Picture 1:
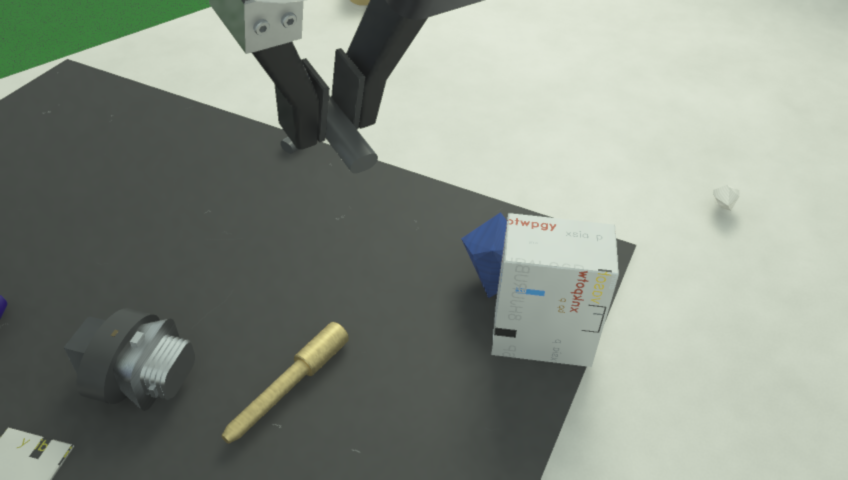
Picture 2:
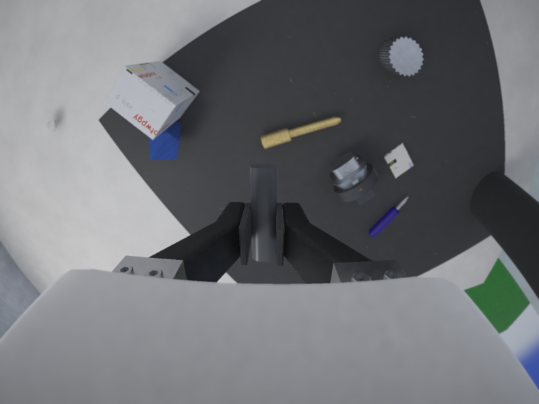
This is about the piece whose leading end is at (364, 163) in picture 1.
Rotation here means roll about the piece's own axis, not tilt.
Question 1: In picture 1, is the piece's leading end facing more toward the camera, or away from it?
toward

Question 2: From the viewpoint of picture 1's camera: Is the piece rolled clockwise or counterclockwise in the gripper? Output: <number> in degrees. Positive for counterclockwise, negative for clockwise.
-1

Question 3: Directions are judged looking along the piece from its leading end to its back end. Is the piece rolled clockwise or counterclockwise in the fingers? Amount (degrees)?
clockwise, 1°
